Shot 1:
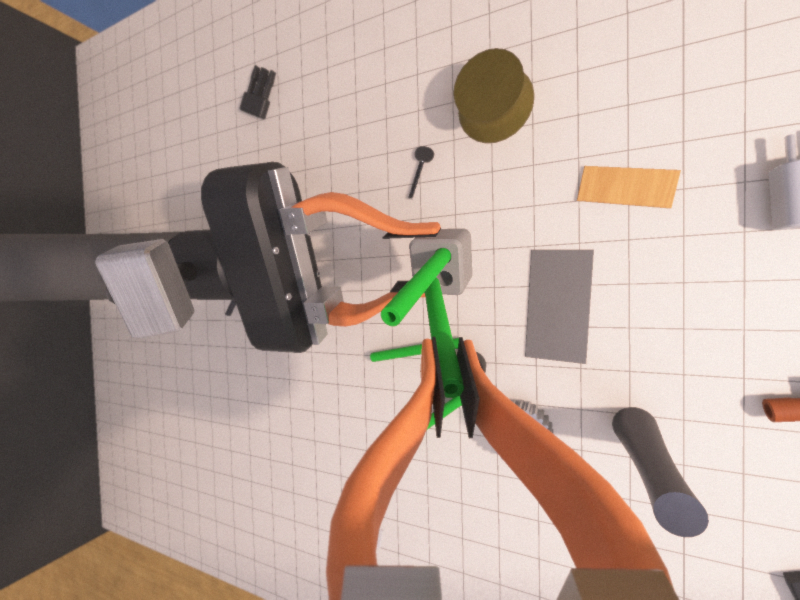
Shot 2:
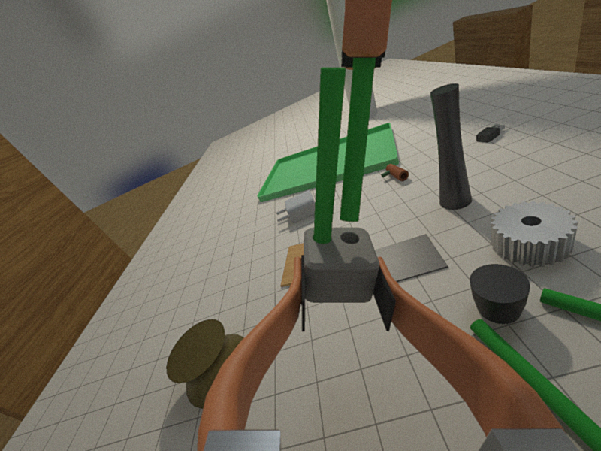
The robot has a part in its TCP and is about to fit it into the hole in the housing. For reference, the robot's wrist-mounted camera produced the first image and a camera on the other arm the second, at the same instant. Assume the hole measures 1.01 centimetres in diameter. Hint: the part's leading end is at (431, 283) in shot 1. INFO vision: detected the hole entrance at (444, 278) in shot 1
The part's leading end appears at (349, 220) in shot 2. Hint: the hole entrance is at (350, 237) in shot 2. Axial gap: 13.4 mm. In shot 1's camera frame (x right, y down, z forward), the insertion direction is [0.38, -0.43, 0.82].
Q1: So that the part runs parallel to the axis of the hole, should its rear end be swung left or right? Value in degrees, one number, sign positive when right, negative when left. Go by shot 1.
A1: -22

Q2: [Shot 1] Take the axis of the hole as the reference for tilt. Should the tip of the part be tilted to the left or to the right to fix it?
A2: The tip should be tilted to the right.

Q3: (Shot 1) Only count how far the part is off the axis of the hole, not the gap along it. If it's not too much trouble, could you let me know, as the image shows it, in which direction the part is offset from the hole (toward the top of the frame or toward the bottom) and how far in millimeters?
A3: Toward the top of the frame, 2.1 mm

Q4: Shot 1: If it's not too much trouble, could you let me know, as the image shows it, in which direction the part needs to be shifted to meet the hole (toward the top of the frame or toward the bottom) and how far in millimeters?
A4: Toward the bottom of the frame, 2.1 mm
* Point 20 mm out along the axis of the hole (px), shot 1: (434, 292)
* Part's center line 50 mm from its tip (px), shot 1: (440, 329)
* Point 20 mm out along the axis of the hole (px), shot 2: (354, 204)
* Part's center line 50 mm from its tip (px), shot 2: (359, 111)
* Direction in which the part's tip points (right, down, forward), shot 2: [-0.06, 0.98, 0.20]
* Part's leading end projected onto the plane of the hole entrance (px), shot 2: (346, 242)
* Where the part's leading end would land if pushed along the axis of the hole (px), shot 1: (438, 274)

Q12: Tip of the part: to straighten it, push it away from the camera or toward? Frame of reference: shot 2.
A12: Away
